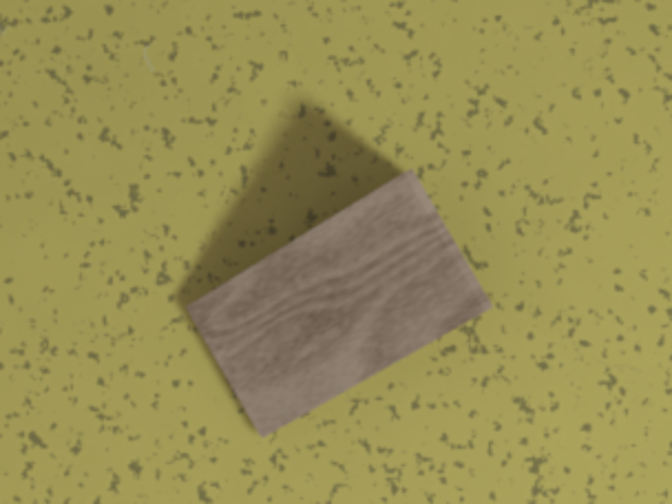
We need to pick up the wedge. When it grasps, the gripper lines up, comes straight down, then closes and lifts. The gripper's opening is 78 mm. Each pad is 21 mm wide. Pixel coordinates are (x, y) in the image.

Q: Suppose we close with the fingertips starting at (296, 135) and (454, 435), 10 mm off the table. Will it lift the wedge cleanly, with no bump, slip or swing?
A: Yes
